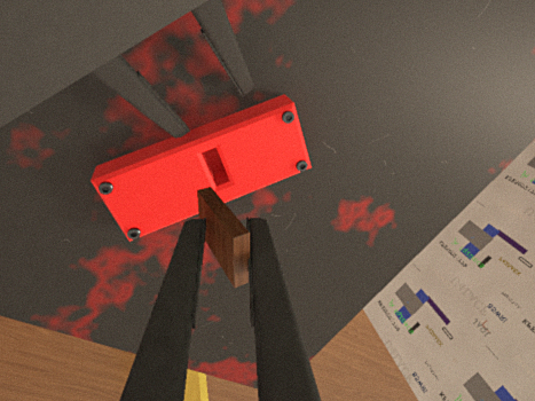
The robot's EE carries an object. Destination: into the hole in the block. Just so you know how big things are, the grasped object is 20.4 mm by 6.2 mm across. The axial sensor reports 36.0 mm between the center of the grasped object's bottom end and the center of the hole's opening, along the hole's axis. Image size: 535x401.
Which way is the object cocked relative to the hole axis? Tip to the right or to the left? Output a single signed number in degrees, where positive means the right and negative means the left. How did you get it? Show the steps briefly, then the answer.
Tip at (205, 209)
30 mm back along its center line: (235, 252)
If it were straight, that would be at (213, 261)
The difference has a component of 23.0 px to the right
At about 2.95 px/mm, that's 23.0 / 2.95 = 7.8 mm
Its rear end leans asin(7.8 / 30) = 15° that way, so its tip points to the left
=> -15
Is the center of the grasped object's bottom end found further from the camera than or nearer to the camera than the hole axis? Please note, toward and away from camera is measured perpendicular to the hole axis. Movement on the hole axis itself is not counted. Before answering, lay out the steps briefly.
Tip at (205, 209), hole at (216, 169)
Gap along the axis ≈ 36.0 mm
Pushed straight in, it lands at (198, 167)
Its miss has a component of 5.4 px nearer to the camera
Scale that way ≈ 1.67 px/mm
Offset = 5.4 / 1.67 = 3.2 mm
=> nearer
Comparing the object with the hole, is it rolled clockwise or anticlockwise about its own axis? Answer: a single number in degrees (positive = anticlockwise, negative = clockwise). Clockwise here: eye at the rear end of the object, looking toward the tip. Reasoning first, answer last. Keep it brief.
Across its tip, its midline runs from (198, 211) to (212, 207)
Matched to the hole, that would run from (198, 213) to (211, 205)
So it's rolled about 18° clockwise
=> -18
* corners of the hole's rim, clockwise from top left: (201, 154), (216, 148), (230, 183), (216, 188)
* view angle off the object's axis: 37 deg
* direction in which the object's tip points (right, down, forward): [-0.47, -0.29, 0.83]
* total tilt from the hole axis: 15 deg
